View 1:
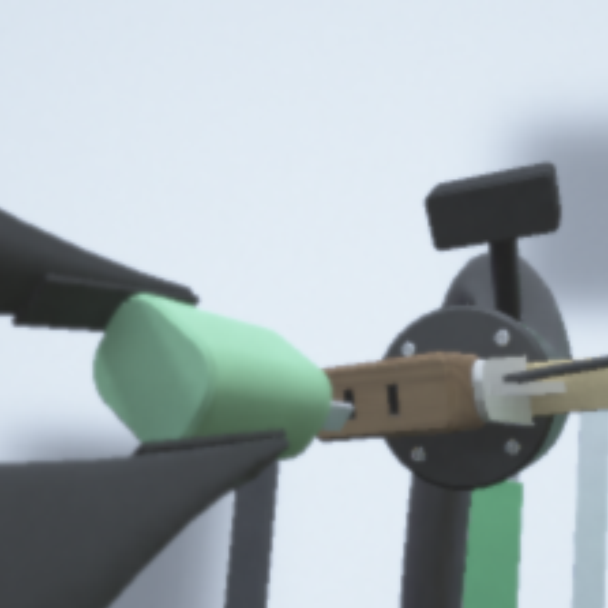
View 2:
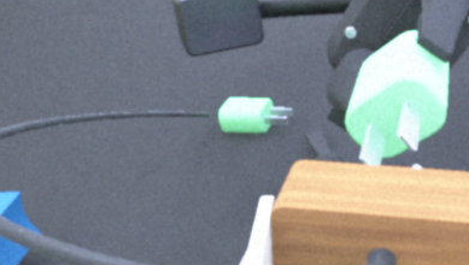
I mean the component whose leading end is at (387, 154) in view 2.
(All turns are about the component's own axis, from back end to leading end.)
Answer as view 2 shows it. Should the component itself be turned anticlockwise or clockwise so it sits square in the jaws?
anticlockwise
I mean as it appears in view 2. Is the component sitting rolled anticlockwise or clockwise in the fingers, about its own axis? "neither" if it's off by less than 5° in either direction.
clockwise
